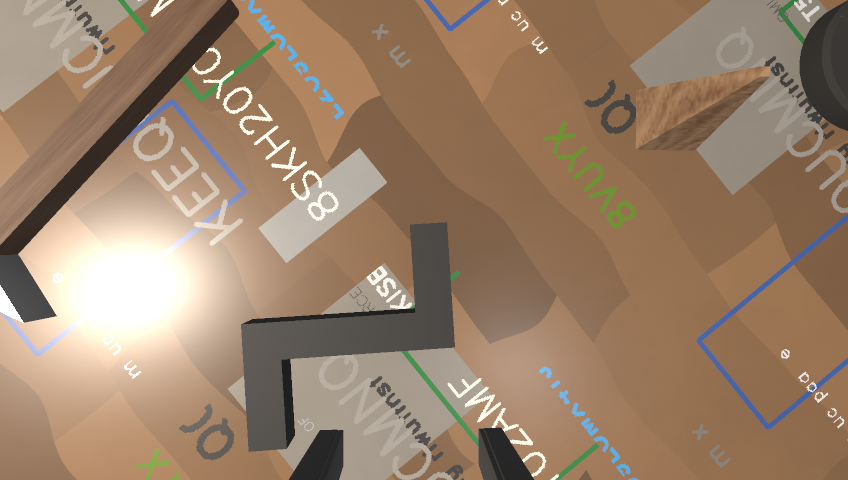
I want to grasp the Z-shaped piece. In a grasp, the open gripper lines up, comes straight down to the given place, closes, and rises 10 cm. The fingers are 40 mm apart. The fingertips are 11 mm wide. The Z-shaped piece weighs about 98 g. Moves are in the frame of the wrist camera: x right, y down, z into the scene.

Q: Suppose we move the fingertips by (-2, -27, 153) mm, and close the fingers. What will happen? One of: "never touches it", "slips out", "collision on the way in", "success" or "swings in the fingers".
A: collision on the way in

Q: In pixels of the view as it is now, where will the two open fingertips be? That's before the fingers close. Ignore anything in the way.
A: (382, 294) and (446, 294)

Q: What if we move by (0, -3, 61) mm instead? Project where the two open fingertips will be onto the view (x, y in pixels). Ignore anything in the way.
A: (368, 375) and (461, 375)

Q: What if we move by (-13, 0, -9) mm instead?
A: (291, 463) and (436, 461)

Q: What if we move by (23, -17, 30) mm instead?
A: (420, 364) and (531, 363)

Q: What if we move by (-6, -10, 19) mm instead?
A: (335, 391) and (453, 389)

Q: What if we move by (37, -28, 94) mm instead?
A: (451, 307) and (531, 306)

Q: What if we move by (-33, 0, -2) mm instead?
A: (230, 451) and (368, 449)

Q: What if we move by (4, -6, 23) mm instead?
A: (368, 401) and (483, 400)

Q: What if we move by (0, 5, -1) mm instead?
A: (342, 465) and (478, 463)
